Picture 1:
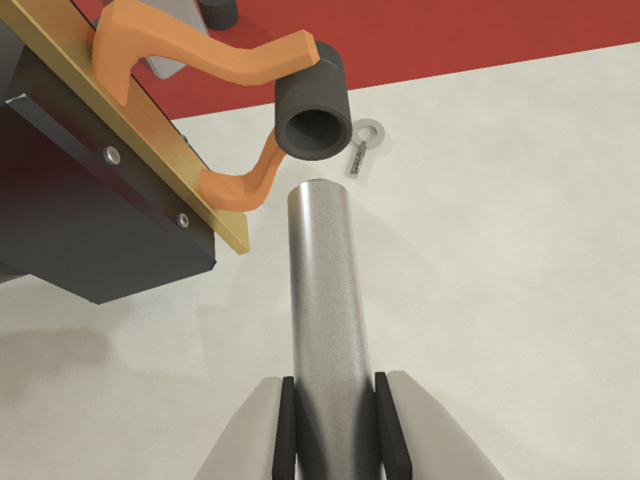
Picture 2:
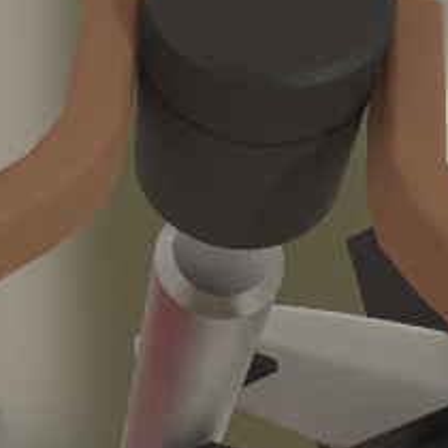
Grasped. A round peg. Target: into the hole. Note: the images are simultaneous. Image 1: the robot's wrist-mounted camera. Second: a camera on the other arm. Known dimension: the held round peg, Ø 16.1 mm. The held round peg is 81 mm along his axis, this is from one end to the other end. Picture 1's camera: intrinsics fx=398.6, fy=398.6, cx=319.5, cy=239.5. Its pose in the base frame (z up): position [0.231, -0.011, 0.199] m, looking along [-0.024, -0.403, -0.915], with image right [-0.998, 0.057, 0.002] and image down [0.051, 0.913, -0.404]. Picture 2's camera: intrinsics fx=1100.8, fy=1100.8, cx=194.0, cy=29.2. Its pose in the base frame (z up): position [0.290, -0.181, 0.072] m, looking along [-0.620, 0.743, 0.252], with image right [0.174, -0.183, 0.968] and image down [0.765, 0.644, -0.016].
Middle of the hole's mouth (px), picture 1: (313, 135)
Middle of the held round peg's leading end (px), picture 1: (317, 192)
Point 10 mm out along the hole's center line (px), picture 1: (315, 162)
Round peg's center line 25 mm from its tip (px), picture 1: (325, 281)
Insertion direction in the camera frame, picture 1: [-0.06, -0.86, 0.51]
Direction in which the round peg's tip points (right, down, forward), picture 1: [-0.07, -0.88, 0.47]
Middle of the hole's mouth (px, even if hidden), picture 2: (238, 158)
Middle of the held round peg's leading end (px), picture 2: (221, 250)
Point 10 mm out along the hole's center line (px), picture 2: (229, 206)
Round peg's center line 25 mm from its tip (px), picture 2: (198, 336)
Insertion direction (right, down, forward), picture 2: [0.07, -0.64, -0.77]
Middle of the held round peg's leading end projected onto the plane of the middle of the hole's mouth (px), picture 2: (239, 157)
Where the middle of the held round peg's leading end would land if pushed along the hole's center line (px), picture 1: (313, 135)
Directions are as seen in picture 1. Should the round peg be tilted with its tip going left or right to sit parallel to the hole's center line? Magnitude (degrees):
1° right
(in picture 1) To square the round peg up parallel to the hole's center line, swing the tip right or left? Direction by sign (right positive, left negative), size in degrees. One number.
1
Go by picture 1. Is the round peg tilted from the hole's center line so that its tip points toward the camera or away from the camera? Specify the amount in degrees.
2° toward
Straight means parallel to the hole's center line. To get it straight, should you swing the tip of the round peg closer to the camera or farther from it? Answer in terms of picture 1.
farther
